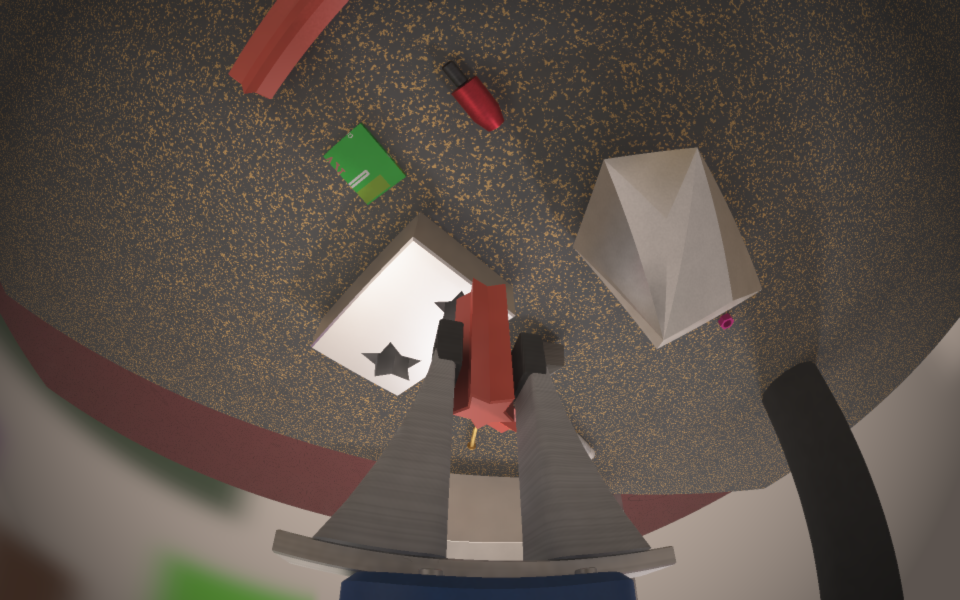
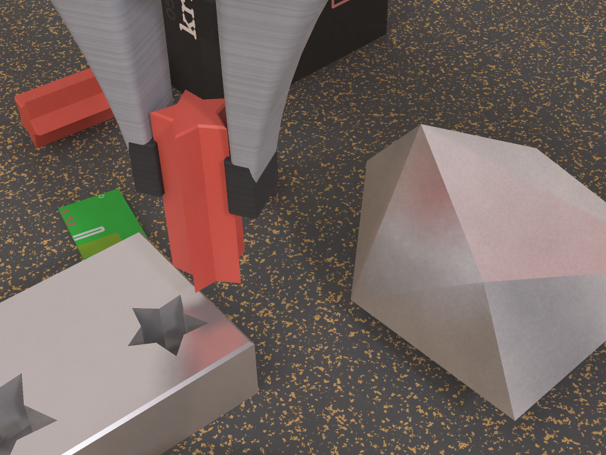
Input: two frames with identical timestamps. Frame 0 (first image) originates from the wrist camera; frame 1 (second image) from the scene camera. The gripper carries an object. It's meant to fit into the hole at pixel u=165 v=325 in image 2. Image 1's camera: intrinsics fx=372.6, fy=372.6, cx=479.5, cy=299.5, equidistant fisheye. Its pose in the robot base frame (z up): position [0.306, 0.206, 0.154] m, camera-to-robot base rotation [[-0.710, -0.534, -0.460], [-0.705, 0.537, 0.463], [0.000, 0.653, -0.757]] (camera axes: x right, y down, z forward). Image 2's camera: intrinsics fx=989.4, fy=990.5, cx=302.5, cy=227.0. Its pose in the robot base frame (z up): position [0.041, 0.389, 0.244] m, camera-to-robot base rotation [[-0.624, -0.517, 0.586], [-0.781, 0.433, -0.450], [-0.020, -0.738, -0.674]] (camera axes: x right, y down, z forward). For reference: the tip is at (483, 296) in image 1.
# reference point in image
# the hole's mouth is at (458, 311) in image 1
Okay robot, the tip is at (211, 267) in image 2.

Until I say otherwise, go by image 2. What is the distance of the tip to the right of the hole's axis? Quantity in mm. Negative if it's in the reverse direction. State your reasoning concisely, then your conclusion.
Tip at (211, 267), hole at (165, 325)
Gap along the axis ≈ 9.0 mm
Pushed straight in, it lands at (214, 288)
Its miss has a component of 53.7 px to the right
Scale that way ≈ 3.26 px/mm
Offset = 53.7 / 3.26 = 16.5 mm
Answer: 16.5
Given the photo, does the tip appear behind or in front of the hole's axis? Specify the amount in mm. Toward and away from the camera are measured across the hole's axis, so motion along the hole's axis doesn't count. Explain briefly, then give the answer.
Image 2: tip at (211, 267), hole at (165, 325)
Image 1: tip at (483, 296), hole at (458, 311)
Let g be the gap along the axis, d the offset away from image 2's camera, and s the offset to the right in image 2
s ≈ 16.5 mm
In image 2 it looks 14.7 mm out along the axis: 0.68 g + 0.73 d - 0.03 s = 14.7
In image 1 it looks -6.9 mm out along the axis: 0.68 g - 0.68 d - 0.28 s = -6.9
Solving: g = 9.0 mm, d = 12.4 mm
Answer: behind, 12.4 mm
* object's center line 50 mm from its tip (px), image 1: (484, 391)
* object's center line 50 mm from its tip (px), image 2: (196, 138)
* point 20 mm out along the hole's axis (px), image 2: (157, 278)
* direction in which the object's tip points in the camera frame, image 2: [0.02, 0.74, 0.67]
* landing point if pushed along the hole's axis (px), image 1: (483, 284)
